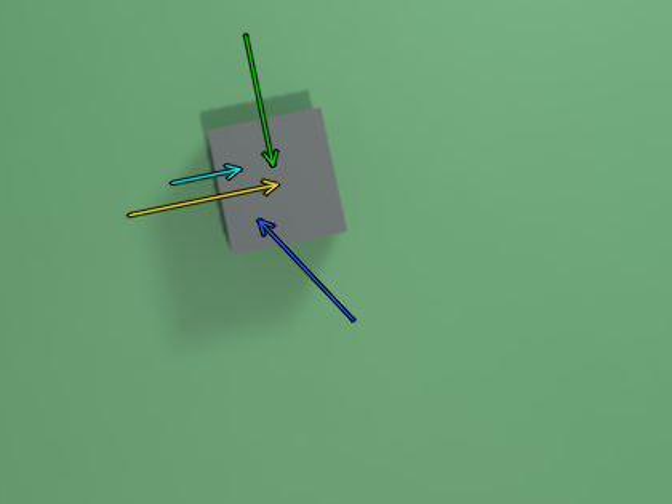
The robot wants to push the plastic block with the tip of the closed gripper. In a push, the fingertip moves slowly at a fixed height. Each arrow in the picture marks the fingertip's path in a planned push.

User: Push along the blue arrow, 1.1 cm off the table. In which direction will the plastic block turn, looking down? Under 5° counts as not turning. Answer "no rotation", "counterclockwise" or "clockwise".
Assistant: clockwise
